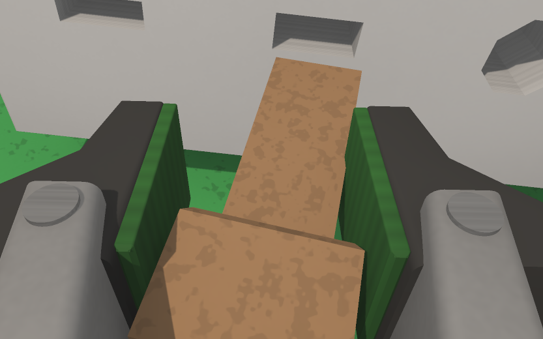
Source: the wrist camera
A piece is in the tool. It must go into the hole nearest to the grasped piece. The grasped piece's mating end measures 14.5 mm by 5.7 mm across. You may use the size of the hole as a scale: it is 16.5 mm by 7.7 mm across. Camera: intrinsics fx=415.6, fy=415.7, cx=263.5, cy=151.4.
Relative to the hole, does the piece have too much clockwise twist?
No.

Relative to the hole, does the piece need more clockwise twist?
Yes.

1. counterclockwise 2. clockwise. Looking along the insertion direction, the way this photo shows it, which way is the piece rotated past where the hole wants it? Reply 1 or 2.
1

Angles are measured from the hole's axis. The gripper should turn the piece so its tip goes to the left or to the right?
So the tip goes to the left.

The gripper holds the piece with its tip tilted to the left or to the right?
The tip is tilted to the right.

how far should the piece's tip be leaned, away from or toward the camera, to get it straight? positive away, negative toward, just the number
+9.5°

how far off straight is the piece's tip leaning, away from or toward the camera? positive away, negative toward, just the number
-9.5°
